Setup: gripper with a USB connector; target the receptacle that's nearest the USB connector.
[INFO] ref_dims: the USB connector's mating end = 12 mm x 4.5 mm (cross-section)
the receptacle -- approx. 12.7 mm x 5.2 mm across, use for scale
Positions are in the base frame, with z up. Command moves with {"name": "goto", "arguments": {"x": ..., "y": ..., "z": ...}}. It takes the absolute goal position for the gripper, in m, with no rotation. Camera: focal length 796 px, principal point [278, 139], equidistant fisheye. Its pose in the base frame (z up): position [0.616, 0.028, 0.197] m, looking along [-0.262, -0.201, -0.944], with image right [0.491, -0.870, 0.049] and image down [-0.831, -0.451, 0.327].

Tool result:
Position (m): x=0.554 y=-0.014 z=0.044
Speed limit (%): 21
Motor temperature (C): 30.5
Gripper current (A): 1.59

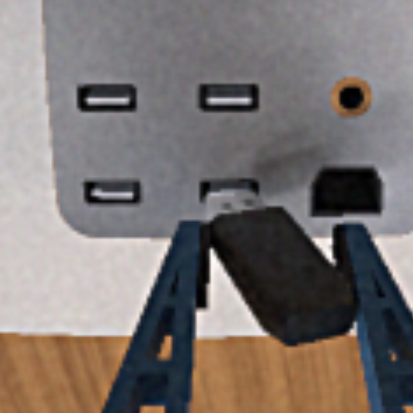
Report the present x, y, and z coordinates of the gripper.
x=0.554 y=-0.014 z=0.044

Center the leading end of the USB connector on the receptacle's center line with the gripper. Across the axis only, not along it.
{"name": "goto", "arguments": {"x": 0.555, "y": -0.014, "z": 0.044}}

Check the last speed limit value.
21%
